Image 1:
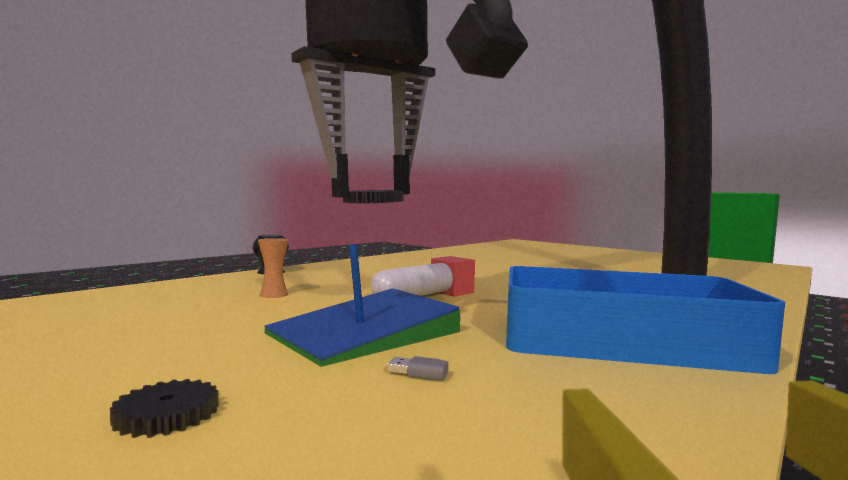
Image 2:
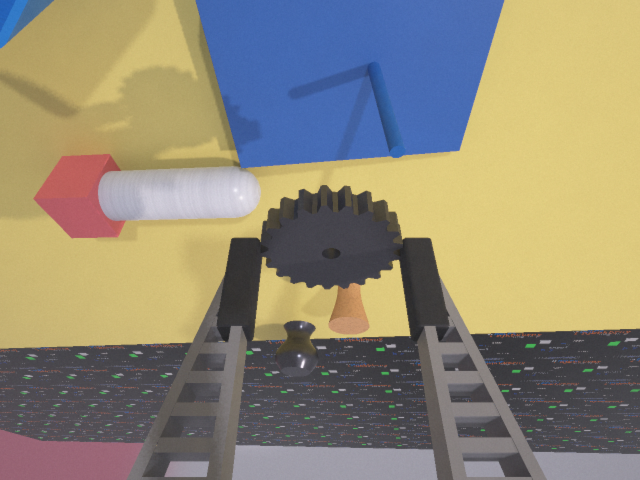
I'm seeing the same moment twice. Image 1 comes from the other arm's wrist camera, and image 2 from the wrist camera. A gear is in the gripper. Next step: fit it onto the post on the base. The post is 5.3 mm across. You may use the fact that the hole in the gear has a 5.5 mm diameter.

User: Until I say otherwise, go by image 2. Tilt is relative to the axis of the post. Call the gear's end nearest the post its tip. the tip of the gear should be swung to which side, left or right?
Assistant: left
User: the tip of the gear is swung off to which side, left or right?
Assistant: right
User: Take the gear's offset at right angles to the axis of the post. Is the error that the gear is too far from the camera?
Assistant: Yes
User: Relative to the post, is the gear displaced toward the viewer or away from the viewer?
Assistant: Away from the viewer
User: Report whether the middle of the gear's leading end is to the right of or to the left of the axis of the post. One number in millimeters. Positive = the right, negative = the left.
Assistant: -25.6
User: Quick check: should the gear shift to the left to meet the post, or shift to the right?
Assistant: It should shift to the right.
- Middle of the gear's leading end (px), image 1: (373, 201)
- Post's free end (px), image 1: (353, 245)
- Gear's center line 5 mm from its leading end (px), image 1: (373, 194)
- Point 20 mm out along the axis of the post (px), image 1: (350, 215)
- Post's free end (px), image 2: (397, 152)
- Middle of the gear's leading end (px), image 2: (330, 234)
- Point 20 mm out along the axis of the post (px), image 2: (410, 195)
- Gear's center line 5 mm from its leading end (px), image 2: (331, 247)
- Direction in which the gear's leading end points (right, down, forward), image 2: [0.00, -0.79, 0.61]
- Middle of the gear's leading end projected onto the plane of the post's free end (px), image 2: (324, 175)
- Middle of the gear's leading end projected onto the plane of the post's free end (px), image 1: (376, 238)
